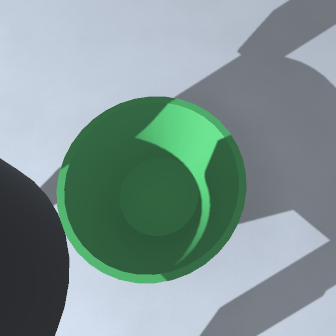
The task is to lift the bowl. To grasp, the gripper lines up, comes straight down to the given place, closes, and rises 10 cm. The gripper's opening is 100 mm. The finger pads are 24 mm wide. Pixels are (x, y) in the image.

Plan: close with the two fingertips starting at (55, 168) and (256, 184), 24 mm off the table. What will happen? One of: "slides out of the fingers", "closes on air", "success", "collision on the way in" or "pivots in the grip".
success
